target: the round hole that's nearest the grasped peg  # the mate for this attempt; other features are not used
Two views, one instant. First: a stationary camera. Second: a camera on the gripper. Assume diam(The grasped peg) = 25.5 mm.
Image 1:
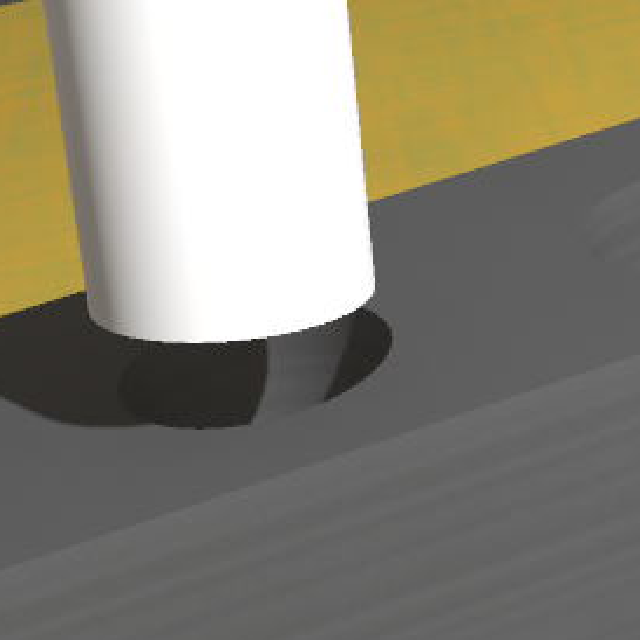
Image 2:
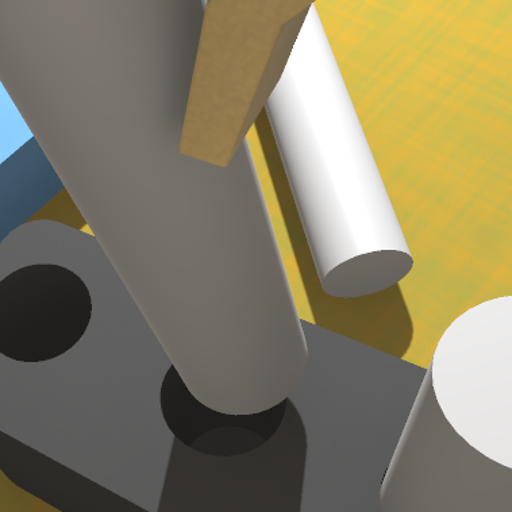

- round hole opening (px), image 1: (255, 362)
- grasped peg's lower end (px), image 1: (233, 295)
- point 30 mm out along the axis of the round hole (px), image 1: (174, 57)
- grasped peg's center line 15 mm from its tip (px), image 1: (212, 131)
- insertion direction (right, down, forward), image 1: [0.14, 0.82, 0.55]
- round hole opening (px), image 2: (222, 396)
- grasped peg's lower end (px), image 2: (241, 356)
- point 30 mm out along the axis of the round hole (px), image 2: (214, 334)
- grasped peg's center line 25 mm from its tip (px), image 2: (216, 298)
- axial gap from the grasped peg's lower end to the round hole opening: 10 mm
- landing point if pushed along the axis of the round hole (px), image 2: (242, 375)
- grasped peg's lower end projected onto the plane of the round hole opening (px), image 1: (258, 391)

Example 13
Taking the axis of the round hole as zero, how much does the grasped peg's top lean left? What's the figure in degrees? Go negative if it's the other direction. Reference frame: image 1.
-7

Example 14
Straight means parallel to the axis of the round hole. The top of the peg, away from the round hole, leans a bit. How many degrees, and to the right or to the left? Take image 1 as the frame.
7° to the right

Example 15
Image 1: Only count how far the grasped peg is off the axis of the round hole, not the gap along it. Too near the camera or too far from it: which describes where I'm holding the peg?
Too near the camera.

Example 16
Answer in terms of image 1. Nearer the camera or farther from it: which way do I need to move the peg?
Farther from it.

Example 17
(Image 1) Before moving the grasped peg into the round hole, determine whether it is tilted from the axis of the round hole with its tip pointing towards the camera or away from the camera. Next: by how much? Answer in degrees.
5° towards

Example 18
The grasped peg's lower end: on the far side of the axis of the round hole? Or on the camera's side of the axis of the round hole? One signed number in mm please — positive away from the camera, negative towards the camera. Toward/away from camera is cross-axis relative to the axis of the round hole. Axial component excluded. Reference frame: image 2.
5
